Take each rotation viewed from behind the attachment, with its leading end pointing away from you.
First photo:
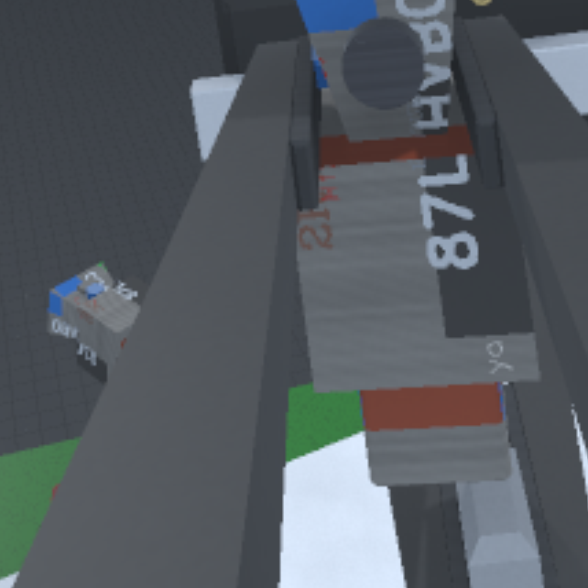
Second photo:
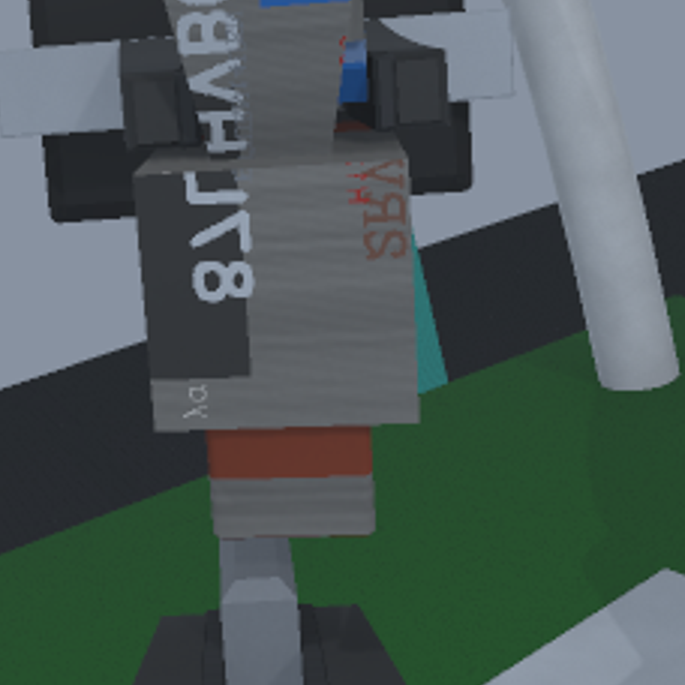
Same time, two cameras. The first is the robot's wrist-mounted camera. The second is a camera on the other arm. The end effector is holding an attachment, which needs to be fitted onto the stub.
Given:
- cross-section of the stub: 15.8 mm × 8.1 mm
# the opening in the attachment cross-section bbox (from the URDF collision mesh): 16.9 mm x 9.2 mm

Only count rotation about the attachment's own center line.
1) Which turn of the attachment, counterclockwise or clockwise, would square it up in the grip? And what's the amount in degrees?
5° counterclockwise
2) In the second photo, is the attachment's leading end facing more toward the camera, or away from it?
Away
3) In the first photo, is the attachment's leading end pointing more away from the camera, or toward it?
Away
